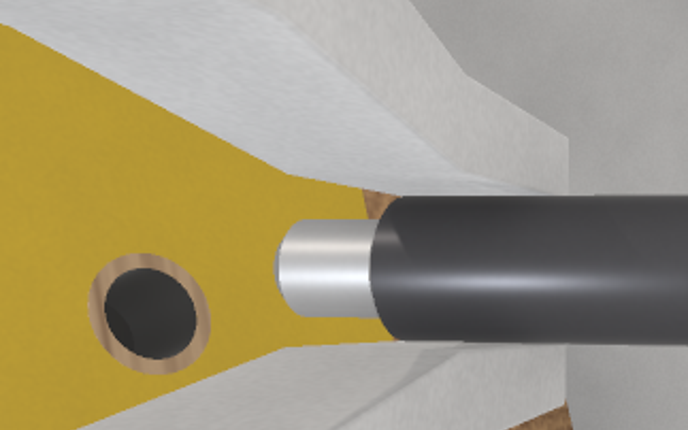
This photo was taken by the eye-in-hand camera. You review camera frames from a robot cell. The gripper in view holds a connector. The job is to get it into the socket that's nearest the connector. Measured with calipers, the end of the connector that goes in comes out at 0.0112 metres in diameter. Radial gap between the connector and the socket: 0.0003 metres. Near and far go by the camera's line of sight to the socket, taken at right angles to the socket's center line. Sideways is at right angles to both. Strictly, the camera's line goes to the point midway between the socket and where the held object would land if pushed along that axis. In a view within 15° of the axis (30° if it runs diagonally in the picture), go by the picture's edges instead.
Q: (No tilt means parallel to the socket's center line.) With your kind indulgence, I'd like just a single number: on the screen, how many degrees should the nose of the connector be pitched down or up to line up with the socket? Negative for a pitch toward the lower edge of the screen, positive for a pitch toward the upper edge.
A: -21°
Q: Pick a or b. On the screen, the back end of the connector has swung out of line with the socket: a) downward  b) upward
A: a
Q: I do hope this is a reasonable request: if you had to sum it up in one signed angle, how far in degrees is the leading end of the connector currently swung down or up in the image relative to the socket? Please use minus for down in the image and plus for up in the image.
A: +21°
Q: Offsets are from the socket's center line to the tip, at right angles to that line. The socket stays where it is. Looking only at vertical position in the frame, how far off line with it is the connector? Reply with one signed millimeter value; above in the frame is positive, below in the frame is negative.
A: -1.8 mm
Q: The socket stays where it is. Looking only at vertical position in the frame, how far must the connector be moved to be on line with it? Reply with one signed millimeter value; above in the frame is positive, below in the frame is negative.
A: +1.8 mm
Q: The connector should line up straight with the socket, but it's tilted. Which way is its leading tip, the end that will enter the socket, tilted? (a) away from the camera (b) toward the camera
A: b
